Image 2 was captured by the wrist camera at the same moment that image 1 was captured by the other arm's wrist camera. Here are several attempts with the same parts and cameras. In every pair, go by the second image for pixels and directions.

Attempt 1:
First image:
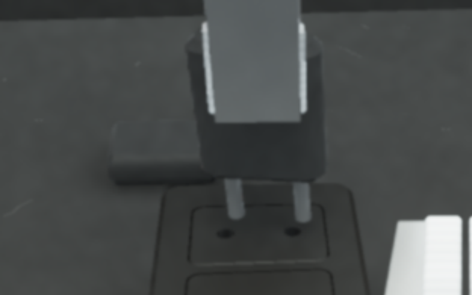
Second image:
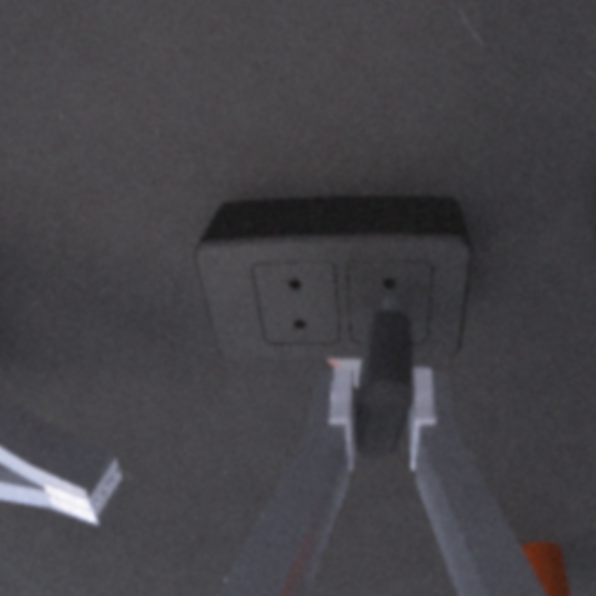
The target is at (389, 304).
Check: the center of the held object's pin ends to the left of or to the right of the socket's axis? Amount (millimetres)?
left, 1.9 mm
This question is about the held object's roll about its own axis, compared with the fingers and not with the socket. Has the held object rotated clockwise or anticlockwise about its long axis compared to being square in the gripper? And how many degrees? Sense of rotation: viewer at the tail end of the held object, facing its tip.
clockwise, 11°
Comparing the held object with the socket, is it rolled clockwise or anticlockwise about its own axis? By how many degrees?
clockwise, 11°
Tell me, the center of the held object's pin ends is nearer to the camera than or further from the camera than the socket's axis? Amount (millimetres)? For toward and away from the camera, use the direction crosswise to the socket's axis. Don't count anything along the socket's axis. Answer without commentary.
further, 3.3 mm
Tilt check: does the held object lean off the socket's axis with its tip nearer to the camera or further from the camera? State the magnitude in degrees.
further, 2°
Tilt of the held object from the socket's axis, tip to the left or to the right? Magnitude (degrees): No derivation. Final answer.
right, 1°

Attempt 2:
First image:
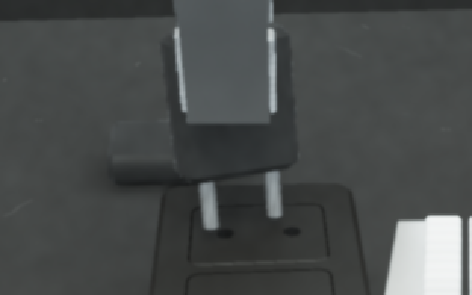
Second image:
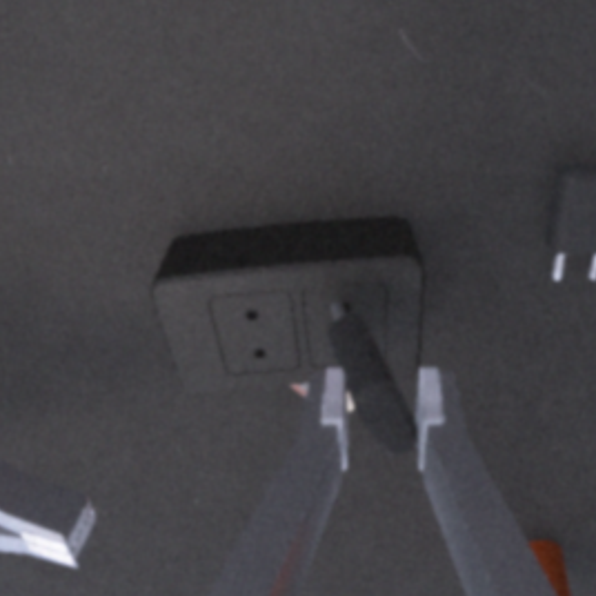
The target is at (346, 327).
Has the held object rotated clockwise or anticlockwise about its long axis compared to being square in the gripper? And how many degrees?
anticlockwise, 21°
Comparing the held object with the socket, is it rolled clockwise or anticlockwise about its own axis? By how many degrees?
anticlockwise, 21°
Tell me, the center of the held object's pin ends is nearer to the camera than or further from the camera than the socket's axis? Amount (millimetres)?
nearer, 4.1 mm
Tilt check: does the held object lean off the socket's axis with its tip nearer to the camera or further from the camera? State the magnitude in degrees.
further, 2°
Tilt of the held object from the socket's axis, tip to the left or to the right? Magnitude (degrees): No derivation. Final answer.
left, 11°

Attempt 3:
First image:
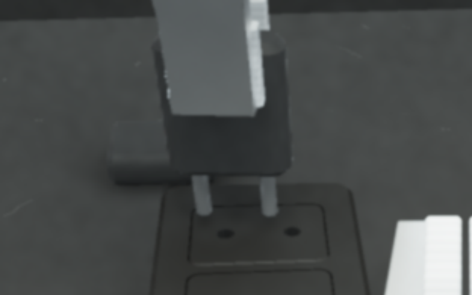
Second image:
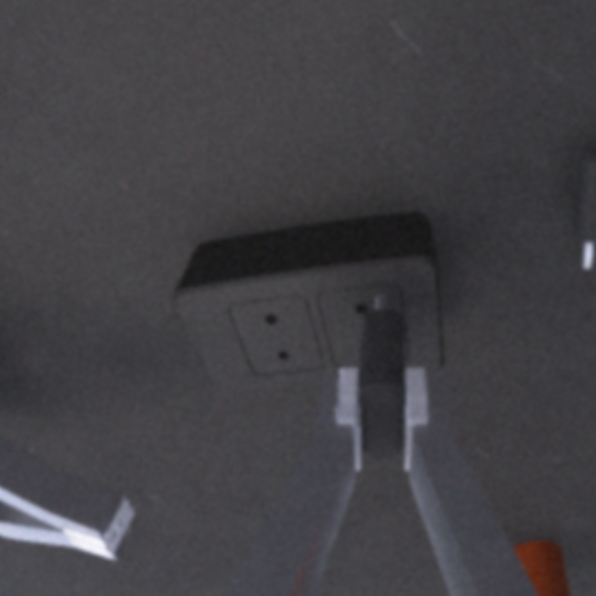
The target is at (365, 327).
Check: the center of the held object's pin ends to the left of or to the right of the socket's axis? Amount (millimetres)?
right, 6.5 mm
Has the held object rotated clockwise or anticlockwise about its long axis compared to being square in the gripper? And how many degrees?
0°
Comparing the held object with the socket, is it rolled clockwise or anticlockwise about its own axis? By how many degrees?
clockwise, 7°
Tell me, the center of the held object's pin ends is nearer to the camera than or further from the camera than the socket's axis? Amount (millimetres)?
nearer, 7.0 mm
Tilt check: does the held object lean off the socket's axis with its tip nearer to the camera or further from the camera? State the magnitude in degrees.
further, 2°
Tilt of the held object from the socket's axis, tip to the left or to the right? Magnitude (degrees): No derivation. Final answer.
right, 1°

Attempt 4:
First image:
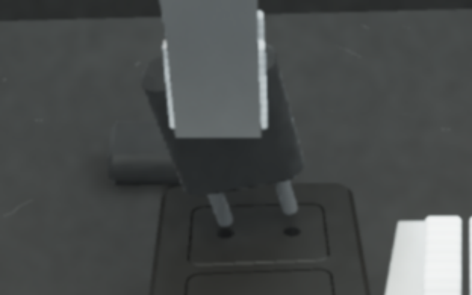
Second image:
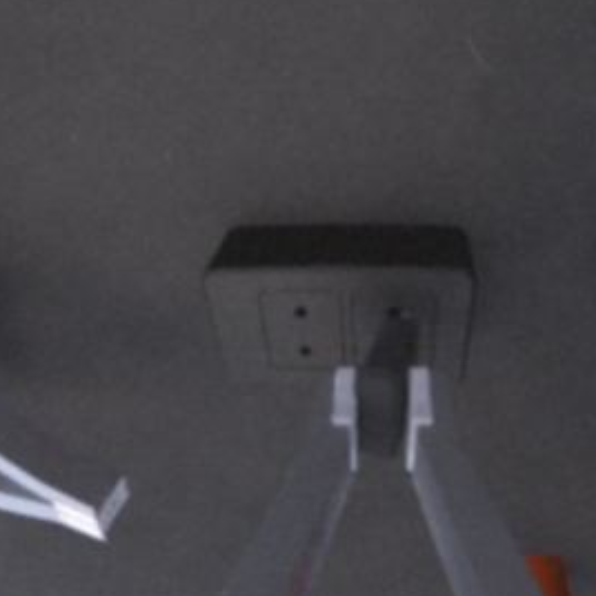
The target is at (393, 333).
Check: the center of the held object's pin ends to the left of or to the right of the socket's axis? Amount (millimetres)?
right, 5.0 mm
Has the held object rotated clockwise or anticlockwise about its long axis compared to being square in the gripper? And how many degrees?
clockwise, 1°
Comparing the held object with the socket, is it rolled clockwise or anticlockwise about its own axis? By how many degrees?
0°
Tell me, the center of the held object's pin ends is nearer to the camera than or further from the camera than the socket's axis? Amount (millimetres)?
further, 0.1 mm
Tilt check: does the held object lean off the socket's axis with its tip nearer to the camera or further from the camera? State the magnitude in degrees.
further, 12°
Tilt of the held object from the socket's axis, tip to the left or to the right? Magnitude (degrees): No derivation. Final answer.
right, 10°

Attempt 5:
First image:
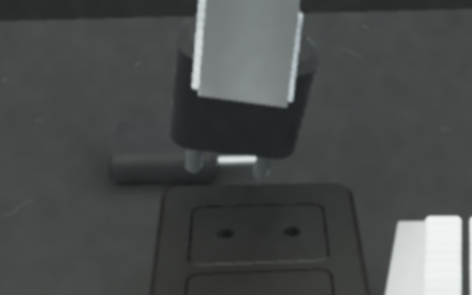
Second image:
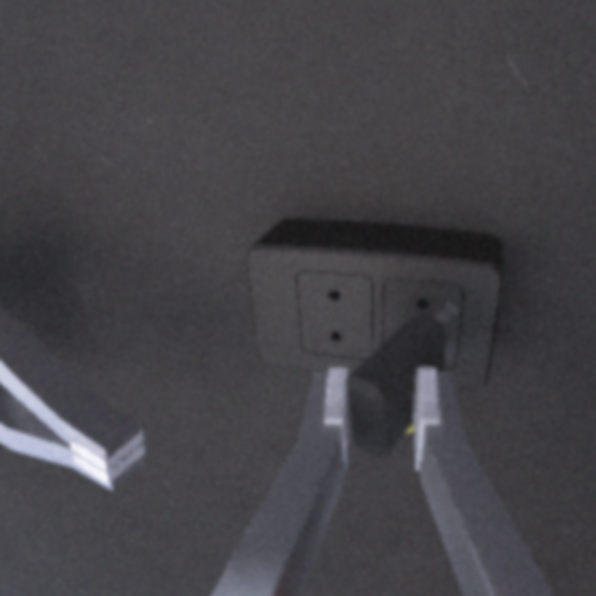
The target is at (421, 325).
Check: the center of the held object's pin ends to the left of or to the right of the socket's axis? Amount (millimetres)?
right, 11.5 mm
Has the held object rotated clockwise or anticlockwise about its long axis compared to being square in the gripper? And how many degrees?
anticlockwise, 4°
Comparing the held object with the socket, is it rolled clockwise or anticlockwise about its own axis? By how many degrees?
0°
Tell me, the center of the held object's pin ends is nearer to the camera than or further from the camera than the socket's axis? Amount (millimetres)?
nearer, 9.7 mm
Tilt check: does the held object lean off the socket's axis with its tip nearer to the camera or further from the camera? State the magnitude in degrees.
nearer, 13°
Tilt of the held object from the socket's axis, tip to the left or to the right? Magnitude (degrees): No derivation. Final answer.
right, 23°
